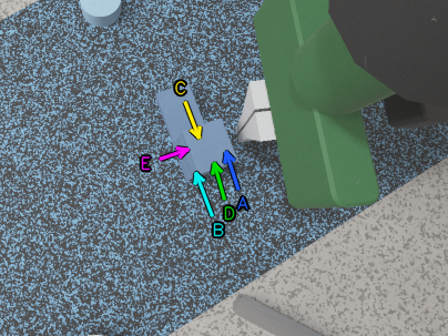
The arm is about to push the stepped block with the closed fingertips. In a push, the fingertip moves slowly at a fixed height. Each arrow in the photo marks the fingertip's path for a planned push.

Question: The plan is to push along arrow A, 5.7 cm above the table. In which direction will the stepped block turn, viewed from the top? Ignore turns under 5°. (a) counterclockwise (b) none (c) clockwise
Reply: a
